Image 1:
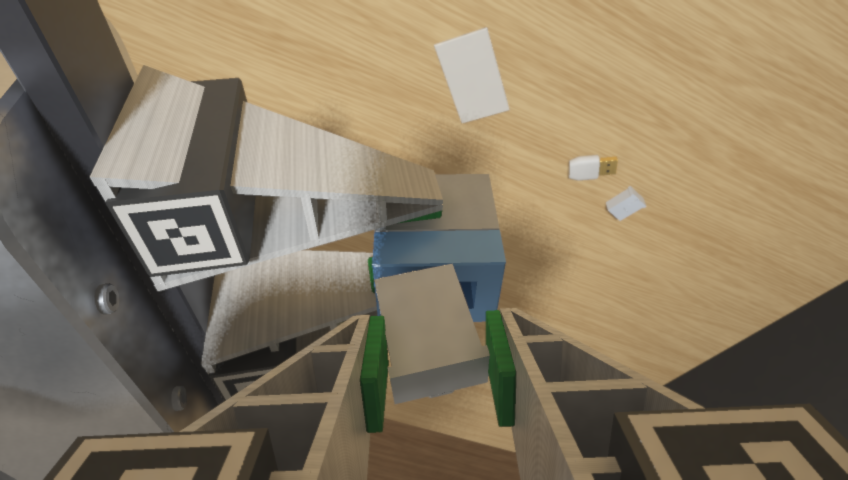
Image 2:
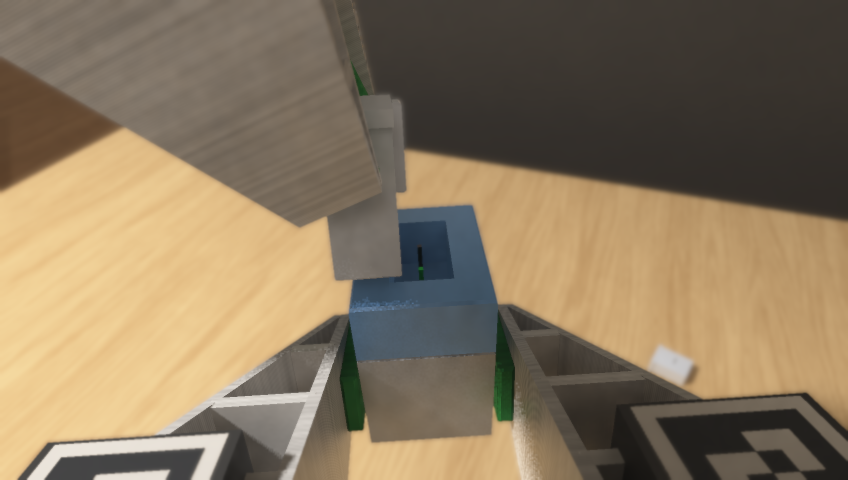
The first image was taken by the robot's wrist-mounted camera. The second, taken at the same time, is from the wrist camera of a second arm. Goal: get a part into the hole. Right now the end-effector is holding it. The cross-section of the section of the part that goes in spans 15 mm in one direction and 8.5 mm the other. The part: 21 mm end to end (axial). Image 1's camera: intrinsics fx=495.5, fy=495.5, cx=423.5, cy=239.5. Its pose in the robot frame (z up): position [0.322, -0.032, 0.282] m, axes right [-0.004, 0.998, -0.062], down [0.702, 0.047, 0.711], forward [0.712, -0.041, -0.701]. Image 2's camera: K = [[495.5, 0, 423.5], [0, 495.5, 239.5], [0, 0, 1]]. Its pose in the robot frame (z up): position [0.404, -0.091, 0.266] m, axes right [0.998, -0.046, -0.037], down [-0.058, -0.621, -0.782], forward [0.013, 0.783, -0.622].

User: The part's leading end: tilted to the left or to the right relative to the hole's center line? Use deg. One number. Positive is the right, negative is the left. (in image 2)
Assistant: -1
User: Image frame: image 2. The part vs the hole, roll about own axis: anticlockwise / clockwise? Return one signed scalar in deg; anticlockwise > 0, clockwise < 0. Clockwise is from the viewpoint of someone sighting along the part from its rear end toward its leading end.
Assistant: 3
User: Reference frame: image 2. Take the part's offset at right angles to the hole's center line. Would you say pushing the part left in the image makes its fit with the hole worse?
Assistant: Yes
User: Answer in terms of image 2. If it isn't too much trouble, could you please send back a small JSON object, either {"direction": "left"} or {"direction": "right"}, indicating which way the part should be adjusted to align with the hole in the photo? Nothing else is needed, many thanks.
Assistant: {"direction": "right"}
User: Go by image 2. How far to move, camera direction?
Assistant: 4.4 mm away from the camera.
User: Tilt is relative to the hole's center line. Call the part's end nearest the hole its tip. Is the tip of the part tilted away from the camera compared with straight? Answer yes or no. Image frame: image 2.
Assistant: no
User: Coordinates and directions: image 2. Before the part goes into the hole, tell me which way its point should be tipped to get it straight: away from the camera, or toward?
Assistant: Away
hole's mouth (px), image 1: [438, 296]
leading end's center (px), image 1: [414, 284]
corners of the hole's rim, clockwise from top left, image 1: [400, 282], [477, 281], [473, 308], [401, 310]
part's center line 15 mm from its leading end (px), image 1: [432, 350]
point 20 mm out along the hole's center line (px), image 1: [443, 383]
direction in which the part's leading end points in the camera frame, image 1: [-0.22, -0.70, 0.68]
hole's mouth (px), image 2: [419, 248]
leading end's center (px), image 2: [369, 256]
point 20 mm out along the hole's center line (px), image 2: [411, 121]
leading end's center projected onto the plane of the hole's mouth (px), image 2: [371, 271]
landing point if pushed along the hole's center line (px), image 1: [414, 274]
